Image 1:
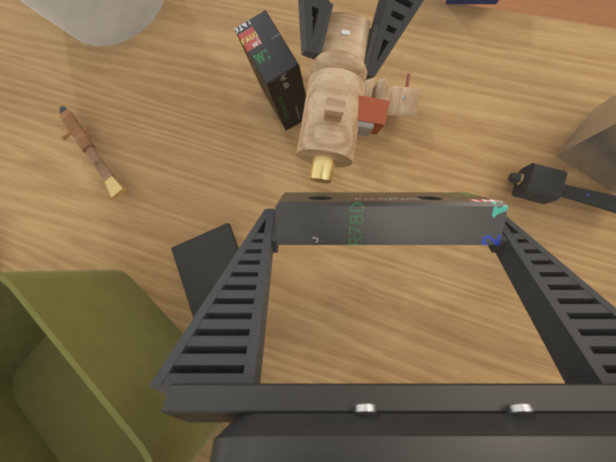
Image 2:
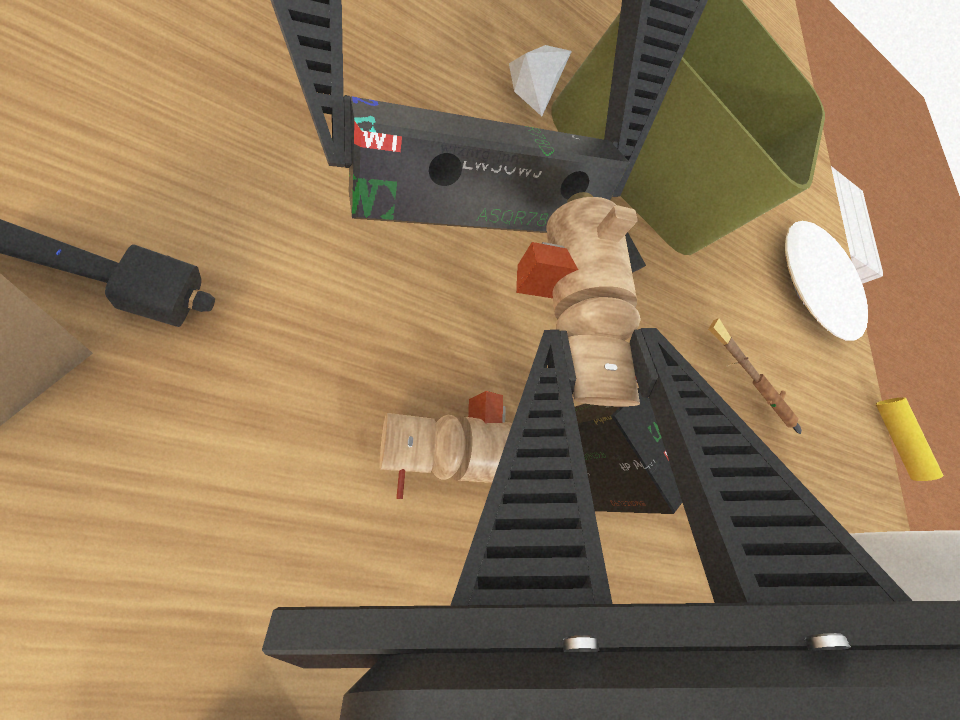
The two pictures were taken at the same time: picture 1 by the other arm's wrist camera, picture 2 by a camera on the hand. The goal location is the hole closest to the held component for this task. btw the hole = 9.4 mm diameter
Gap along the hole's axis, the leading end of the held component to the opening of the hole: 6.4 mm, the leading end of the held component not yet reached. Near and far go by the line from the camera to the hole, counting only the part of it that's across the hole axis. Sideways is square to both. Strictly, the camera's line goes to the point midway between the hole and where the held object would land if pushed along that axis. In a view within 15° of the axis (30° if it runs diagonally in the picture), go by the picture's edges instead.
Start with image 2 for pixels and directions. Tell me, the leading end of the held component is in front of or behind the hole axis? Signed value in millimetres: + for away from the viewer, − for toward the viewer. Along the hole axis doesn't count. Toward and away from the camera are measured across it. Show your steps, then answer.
Image 2: leading end at (580, 202), hole at (574, 185)
Image 1: leading end at (320, 180), hole at (320, 198)
Let g be the gap along the axis, d the offset away from image 2's camera, and s the offset to the right in image 2
s ≈ -1.5 mm
In image 2 it looks 4.9 mm out along the axis: 0.64 g + 0.77 d + 0.01 s = 4.9
In image 1 it looks 6.6 mm out along the axis: 0.99 g + 0.09 d - 0.13 s = 6.6
Solving: g = 6.4 mm, d = 1.1 mm
=> 1.1
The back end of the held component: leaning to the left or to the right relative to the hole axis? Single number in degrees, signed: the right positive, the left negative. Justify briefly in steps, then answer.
Leading end at (580, 202)
50 mm back along its center line: (600, 351)
If it were straight, that would be at (662, 319)
The difference has a component of 70.1 px to the left
At about 4.27 px/mm, that's 70.1 / 4.27 = 16.4 mm
Its back end leans asin(16.4 / 50) = 19° that way, so its leading end points to the right
=> -19
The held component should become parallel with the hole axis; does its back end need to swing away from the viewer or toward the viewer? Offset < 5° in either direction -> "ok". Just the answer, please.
ok
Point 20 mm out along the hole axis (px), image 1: (321, 143)
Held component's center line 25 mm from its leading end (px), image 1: (331, 116)
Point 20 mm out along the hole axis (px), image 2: (601, 223)
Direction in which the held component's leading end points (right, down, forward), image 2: [-0.01, -0.92, 0.40]
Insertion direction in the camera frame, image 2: [-0.25, -0.77, 0.59]
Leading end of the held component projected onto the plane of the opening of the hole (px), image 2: (572, 191)
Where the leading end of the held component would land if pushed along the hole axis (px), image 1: (320, 197)
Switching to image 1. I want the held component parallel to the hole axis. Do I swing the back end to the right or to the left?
Left
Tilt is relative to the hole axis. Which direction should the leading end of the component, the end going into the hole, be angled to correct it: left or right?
right
